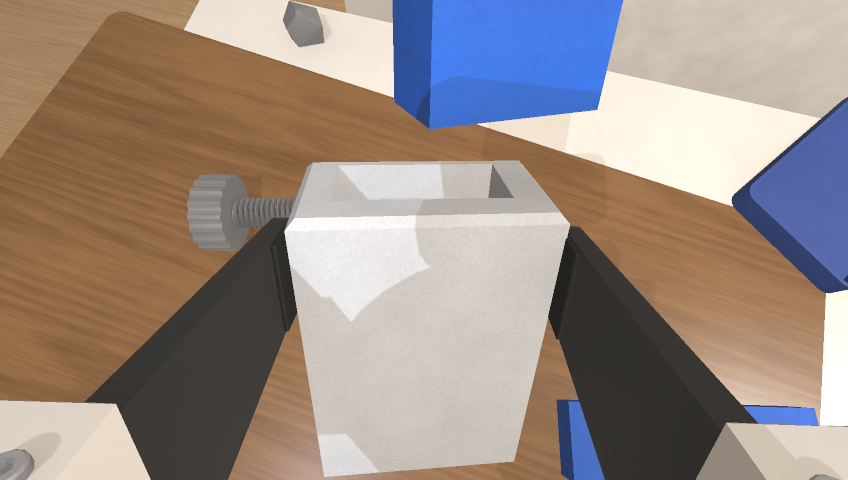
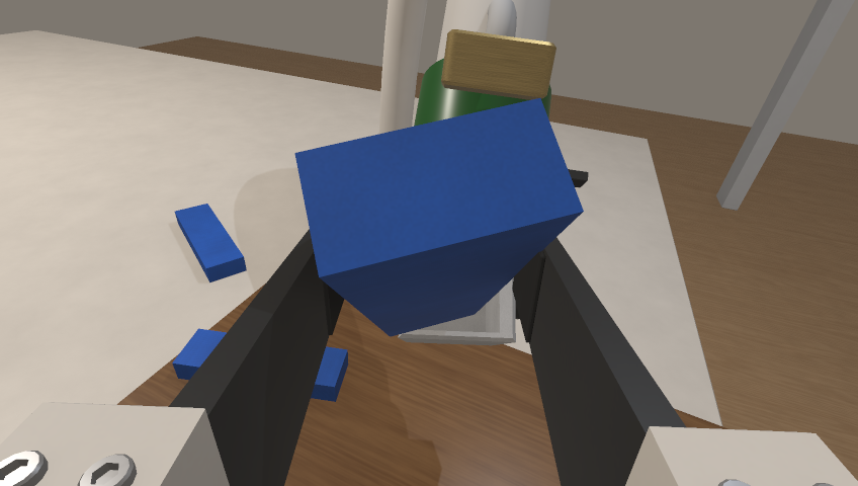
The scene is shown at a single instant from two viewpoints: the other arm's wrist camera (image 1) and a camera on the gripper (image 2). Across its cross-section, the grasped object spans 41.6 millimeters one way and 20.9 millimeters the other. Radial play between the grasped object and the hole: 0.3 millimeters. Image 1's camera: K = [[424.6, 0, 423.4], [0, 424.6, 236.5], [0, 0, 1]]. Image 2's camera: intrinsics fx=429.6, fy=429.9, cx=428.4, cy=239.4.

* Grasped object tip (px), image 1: (494, 105)
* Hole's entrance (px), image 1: (420, 180)
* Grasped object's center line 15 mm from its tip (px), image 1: (502, 34)
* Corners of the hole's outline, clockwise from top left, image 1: (337, 165), (492, 164), (513, 197), (330, 201)
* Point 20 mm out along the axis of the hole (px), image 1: (422, 98)
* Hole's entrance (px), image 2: (459, 310)
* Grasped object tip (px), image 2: (427, 304)
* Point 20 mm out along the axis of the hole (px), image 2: (462, 306)
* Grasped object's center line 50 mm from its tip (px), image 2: (428, 286)
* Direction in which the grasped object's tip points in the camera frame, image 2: [-0.01, 0.28, 0.96]
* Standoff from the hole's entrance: 19 mm
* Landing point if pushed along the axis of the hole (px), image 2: (427, 308)
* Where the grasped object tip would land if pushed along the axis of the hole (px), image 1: (486, 180)
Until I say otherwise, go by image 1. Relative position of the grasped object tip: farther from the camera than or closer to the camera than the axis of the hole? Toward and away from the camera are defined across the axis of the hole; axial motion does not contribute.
Farther
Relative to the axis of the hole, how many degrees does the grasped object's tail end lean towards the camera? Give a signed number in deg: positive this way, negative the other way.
1
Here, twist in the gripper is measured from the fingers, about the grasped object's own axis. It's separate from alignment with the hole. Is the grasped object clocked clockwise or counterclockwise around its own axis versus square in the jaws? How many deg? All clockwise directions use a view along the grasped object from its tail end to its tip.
Counterclockwise, 17°
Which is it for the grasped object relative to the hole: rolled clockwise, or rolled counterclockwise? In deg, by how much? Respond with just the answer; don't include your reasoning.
Counterclockwise, 17°
